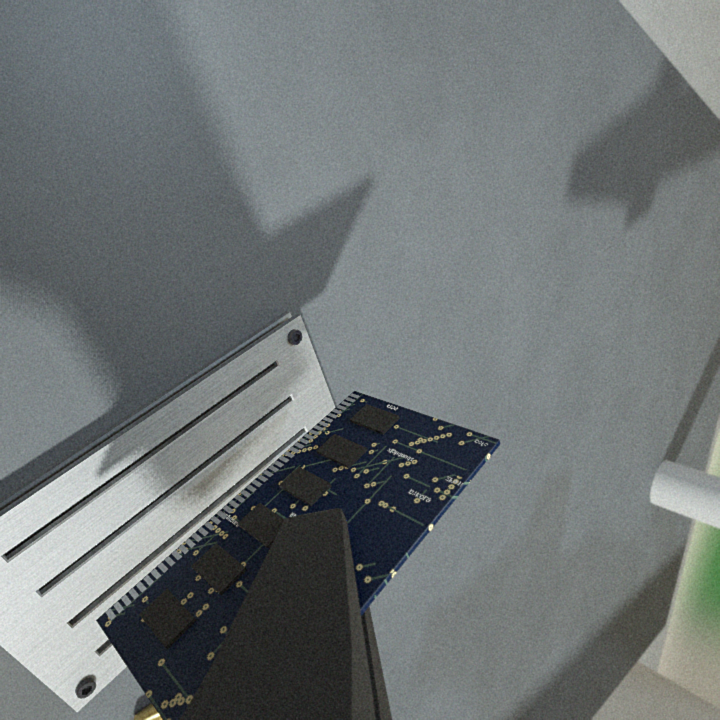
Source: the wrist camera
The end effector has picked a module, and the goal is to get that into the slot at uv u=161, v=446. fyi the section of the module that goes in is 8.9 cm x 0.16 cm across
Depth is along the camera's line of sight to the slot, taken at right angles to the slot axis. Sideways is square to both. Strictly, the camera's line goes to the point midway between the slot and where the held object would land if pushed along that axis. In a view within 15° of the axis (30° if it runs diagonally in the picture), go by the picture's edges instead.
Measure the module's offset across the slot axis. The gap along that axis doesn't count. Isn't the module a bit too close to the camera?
No
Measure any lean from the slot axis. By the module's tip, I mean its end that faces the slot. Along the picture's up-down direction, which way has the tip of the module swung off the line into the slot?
Downward
